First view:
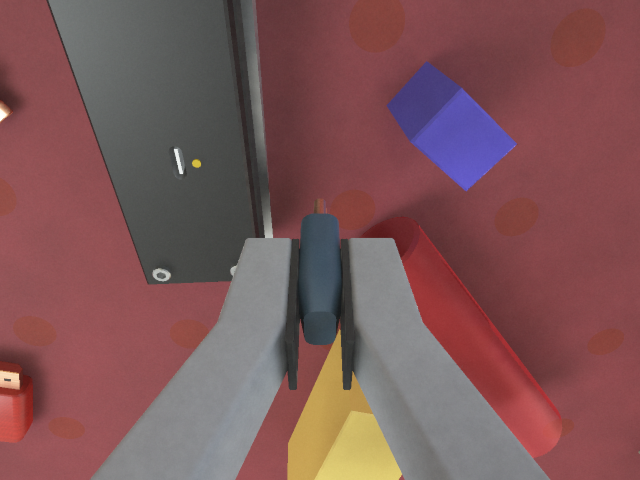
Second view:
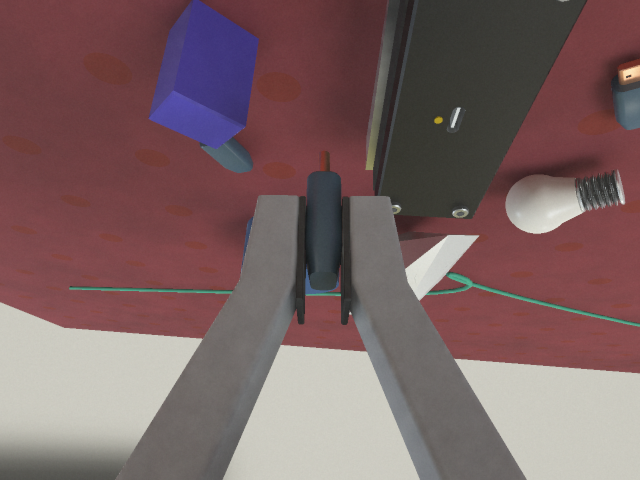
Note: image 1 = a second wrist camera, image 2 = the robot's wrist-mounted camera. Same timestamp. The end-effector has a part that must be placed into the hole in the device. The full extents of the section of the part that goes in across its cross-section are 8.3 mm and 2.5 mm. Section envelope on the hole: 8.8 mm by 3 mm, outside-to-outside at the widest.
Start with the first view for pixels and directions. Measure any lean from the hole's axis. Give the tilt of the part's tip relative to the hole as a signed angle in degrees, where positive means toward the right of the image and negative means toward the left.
+3°
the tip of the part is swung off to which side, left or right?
right
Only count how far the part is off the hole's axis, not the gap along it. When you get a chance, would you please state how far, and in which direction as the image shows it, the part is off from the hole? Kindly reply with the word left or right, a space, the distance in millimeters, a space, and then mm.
right 32 mm
